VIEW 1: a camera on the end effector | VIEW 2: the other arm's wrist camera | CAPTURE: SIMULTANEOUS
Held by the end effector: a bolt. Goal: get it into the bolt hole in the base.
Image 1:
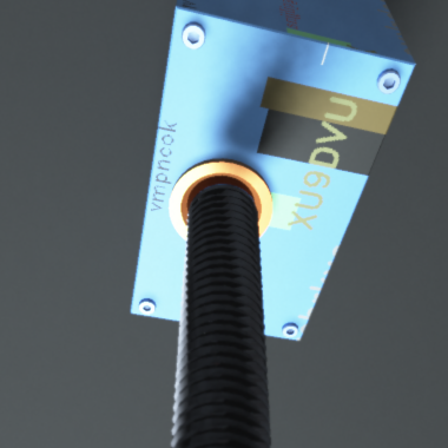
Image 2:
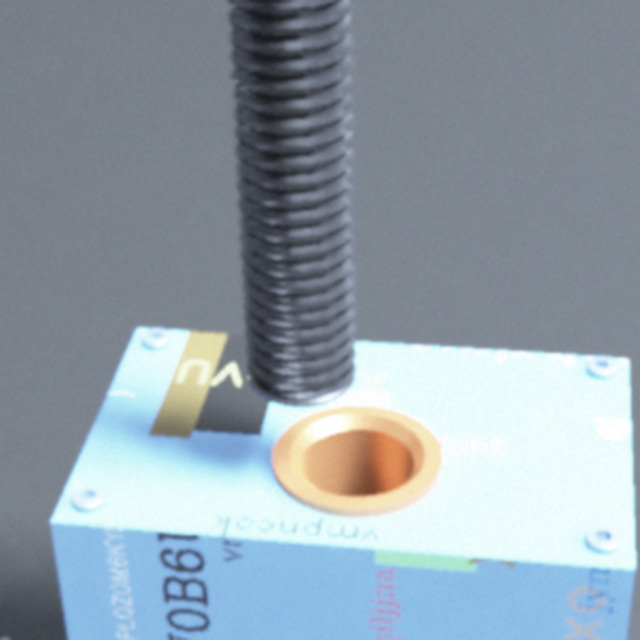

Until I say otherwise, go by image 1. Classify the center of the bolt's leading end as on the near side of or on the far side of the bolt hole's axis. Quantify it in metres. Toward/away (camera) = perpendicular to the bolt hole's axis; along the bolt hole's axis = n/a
Near side, 0.0098 m
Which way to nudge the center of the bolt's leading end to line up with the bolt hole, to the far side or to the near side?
Far side
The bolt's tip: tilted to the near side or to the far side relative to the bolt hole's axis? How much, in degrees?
0°
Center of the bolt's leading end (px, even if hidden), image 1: [223, 213]
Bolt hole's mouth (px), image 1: [221, 210]
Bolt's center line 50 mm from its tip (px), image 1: [222, 335]
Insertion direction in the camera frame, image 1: [0.00, -0.73, 0.68]
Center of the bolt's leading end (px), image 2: [302, 378]
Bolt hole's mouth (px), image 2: [357, 454]
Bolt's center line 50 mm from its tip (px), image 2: [294, 124]
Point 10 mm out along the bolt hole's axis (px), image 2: [357, 410]
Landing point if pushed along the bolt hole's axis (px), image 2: [304, 455]
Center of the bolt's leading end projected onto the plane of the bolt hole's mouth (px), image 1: [223, 181]
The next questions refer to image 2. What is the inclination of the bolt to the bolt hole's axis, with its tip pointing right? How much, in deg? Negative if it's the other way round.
0
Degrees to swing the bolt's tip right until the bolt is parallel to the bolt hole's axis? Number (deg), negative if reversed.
0
